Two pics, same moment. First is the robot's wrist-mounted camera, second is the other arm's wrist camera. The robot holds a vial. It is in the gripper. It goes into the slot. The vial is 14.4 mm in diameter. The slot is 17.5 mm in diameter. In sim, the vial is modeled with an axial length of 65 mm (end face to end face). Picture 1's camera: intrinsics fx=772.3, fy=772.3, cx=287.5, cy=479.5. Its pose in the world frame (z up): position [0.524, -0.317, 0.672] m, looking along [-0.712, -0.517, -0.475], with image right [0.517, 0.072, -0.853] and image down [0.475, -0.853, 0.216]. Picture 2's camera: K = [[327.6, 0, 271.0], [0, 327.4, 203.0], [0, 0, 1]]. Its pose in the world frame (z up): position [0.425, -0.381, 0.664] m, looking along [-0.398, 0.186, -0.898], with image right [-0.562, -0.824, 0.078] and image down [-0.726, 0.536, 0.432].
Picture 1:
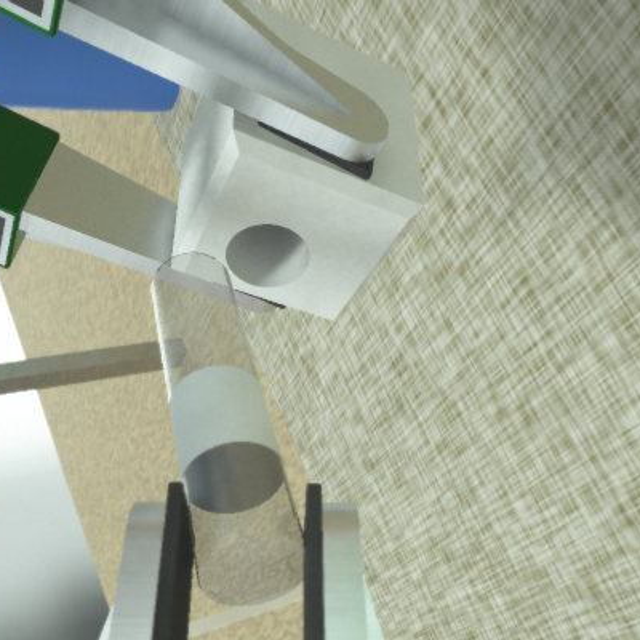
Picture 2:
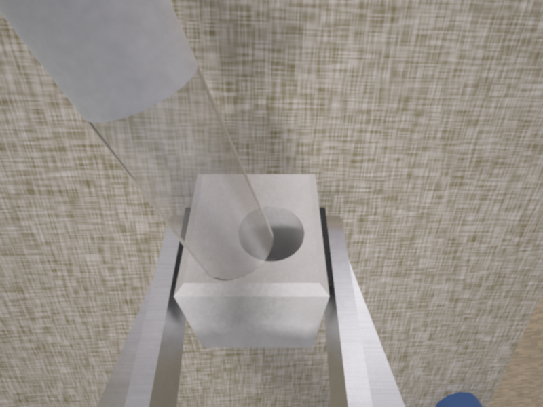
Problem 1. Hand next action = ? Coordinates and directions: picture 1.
Swing the vial's rear end 10.8 degrees left and 13.7 degrees away from the camera, pivoting on its tip. Shift the vial 14.4 mm right and 11.4 mm away from the camera. Then slide it straight in.
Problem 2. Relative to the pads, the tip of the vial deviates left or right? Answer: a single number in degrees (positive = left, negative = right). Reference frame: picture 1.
12.1
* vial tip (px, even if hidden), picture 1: [191, 285]
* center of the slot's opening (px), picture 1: [267, 257]
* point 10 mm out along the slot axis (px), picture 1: [266, 293]
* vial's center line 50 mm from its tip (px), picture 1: [235, 487]
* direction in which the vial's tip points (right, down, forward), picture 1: [-0.21, -0.72, 0.66]
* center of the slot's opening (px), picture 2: [271, 232]
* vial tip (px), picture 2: [237, 248]
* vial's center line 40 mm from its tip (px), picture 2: [98, 16]
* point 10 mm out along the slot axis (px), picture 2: [271, 208]
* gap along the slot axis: 20.3 mm
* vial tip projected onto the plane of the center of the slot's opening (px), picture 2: [244, 294]
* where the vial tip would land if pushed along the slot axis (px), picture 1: [198, 207]
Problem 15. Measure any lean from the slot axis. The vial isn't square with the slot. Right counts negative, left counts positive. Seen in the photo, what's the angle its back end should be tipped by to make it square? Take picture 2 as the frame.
-15.7°
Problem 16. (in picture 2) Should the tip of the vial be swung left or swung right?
It should be swung left.
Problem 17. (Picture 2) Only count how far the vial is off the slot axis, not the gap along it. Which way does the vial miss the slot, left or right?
left
